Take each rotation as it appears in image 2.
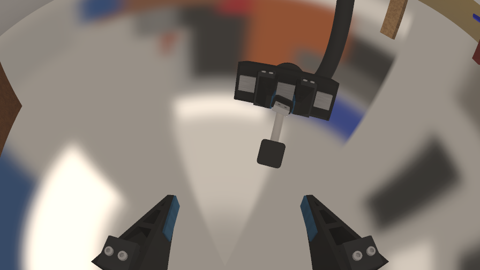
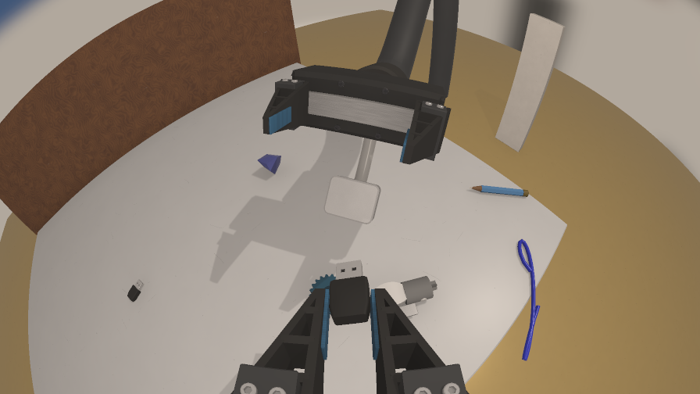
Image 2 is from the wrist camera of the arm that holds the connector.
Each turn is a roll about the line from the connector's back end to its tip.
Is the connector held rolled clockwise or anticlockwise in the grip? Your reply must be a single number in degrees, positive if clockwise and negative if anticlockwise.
-11.3

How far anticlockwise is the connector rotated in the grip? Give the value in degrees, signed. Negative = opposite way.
11.3
